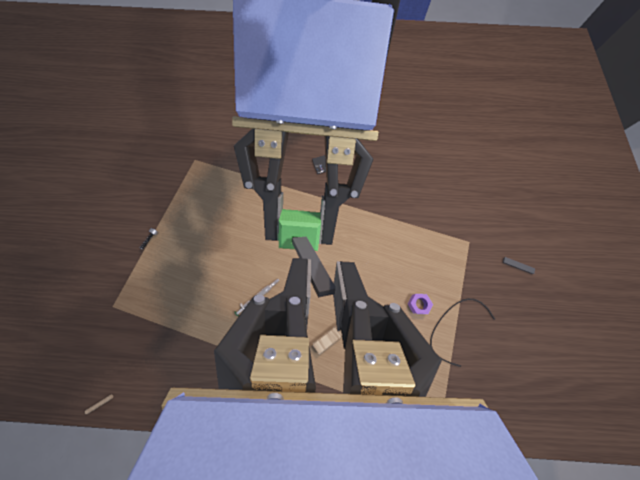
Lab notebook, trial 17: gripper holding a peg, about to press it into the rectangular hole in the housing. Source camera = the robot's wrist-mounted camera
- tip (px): (299, 239)
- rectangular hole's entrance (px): (298, 240)
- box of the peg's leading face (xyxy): [292, 236, 306, 243]
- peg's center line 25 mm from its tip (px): (310, 260)
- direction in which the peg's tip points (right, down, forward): [-0.35, -0.56, 0.75]
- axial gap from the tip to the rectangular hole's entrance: 3 mm
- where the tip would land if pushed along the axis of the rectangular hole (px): (299, 237)
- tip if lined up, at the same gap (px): (298, 242)
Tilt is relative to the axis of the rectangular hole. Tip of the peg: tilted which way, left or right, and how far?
21° to the left
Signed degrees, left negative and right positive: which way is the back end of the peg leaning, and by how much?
+21°
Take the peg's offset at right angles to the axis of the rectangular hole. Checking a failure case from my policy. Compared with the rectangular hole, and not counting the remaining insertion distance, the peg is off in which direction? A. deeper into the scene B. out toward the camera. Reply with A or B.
B
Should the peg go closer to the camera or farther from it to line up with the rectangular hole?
Farther
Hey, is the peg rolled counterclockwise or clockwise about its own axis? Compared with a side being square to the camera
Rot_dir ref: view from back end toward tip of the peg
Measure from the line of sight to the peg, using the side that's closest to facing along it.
clockwise
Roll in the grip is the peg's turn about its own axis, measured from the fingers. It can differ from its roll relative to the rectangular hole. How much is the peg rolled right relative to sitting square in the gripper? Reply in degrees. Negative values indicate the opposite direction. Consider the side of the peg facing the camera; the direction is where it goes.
+1
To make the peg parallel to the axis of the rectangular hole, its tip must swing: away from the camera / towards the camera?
away
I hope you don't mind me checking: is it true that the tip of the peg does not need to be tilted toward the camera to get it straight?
Yes
